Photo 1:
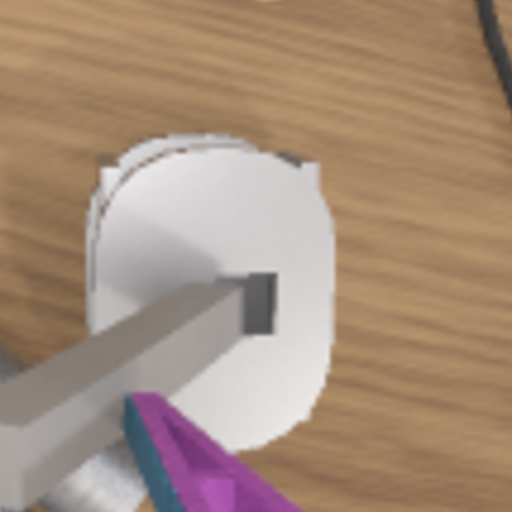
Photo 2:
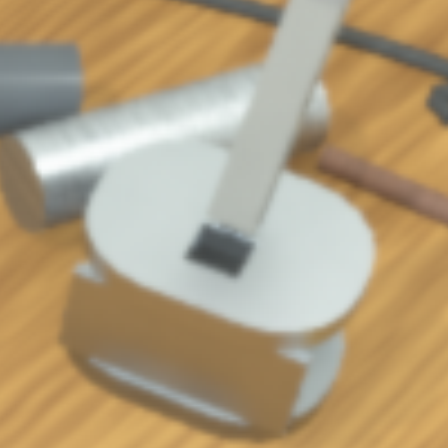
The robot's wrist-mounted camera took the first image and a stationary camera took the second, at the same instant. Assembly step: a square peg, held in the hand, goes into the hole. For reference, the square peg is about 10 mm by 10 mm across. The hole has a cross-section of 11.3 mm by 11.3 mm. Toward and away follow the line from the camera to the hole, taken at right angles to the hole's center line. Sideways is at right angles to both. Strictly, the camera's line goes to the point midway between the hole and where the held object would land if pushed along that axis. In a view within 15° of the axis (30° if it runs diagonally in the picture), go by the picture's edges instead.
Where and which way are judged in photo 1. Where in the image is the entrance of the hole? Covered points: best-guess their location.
[245, 305]

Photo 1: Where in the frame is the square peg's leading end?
[214, 311]

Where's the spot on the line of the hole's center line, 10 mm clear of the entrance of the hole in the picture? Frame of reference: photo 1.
[255, 318]

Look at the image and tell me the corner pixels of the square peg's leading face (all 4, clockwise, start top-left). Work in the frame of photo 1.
[189, 282], [242, 286], [240, 341], [187, 335]

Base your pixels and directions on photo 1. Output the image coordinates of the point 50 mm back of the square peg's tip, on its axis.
[104, 385]

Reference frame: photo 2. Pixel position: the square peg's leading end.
[234, 218]

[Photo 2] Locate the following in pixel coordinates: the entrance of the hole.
[220, 250]

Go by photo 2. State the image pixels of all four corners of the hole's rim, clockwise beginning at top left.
[203, 222], [256, 242], [236, 278], [183, 258]

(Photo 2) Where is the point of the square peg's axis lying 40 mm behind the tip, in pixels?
[303, 41]

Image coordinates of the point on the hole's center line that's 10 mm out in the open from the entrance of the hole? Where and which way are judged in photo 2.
[229, 217]

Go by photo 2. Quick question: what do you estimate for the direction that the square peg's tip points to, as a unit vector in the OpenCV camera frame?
[-0.23, 0.87, 0.44]

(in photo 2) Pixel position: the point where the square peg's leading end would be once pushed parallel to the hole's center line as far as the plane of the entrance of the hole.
[230, 230]

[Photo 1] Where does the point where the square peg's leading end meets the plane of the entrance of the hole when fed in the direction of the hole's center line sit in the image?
[211, 306]

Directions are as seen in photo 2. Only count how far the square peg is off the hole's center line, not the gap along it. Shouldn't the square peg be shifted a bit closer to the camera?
Yes

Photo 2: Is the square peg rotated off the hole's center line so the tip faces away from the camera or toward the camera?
toward

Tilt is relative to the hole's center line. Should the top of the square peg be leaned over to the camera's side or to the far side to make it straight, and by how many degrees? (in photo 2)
To the camera's side, 26.1 degrees.

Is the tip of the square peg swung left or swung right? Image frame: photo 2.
It's swung left.

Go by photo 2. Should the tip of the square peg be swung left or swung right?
It should be swung right.

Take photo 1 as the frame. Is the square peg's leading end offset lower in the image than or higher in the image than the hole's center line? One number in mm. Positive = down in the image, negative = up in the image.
0.1

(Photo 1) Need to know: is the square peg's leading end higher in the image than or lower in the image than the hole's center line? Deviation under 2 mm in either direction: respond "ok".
ok
